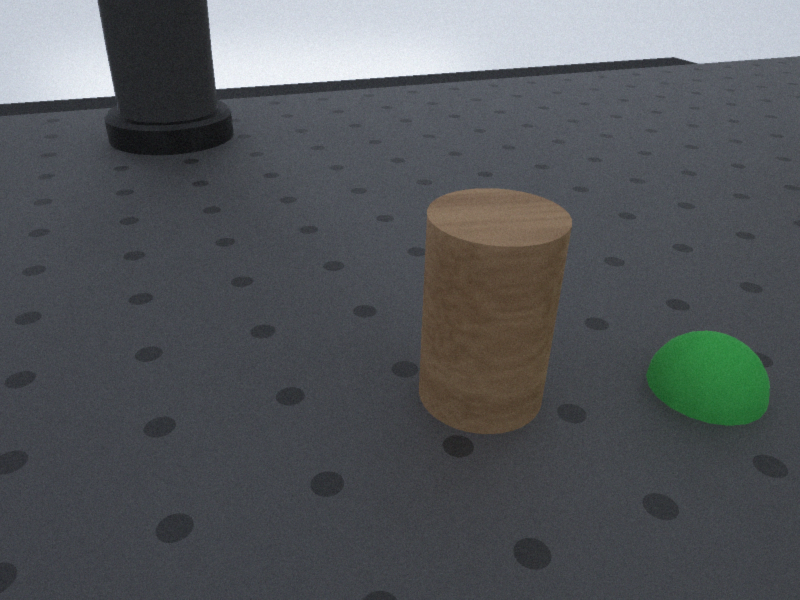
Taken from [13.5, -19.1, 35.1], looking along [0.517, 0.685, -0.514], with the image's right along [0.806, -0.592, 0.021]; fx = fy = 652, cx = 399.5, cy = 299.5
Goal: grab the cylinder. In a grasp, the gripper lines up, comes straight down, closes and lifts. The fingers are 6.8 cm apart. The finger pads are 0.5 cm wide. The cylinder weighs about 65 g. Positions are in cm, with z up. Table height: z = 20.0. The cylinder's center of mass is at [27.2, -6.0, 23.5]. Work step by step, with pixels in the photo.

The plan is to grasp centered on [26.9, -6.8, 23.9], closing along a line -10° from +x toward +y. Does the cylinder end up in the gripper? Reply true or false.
Open fingertips: [405, 337] and [581, 290]
Their height above the table: 3.9 cm
Way in: clear.
The fingers overlap it by 3.1 cm from their tips.
Width at the pads: 4.2 cm
Once gripped, the pads press on it about 15° from head-on.
Weight: about 65 g
Center of mass: [488, 310], 0.8 cm horizontally from the middle of where it's gripped
The pads can hold that.
Answer: true
